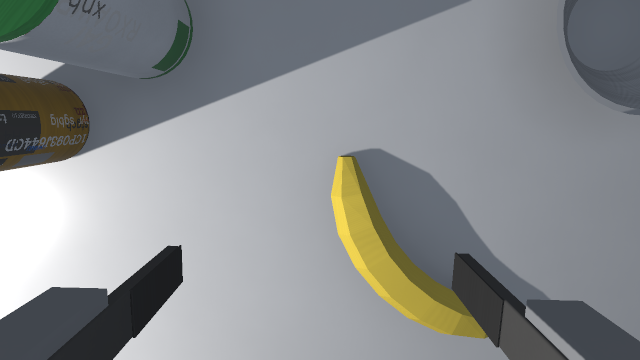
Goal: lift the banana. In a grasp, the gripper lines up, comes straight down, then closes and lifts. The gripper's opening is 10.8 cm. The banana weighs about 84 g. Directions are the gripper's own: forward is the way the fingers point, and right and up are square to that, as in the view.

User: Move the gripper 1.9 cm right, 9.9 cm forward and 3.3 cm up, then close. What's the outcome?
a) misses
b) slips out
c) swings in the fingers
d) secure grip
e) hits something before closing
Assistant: b
